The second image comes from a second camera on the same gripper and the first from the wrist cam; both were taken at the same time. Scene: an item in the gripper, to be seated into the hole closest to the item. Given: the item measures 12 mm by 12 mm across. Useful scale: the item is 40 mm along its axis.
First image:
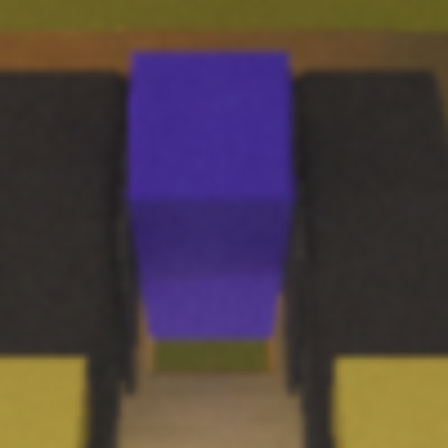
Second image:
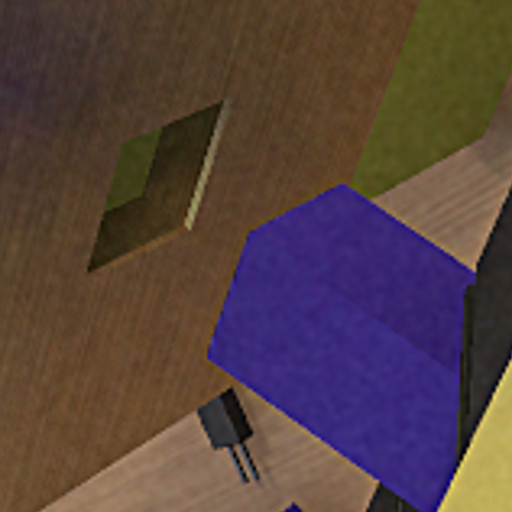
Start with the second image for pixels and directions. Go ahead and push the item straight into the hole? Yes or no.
Yes. It's lined up and straight, so guide it straight in.
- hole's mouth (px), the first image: (210, 313)
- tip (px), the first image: (210, 281)
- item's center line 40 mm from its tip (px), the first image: (210, 122)
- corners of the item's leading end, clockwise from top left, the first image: (151, 224), (270, 224), (271, 339), (149, 339)
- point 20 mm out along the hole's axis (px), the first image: (210, 254)
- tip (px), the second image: (272, 267)
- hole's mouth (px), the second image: (159, 189)
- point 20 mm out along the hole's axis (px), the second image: (363, 330)
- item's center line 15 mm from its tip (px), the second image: (429, 376)
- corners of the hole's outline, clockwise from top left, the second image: (125, 146), (228, 102), (188, 227), (87, 278)
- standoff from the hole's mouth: 11.2 mm
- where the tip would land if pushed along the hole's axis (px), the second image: (159, 189)
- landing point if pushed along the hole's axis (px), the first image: (211, 312)
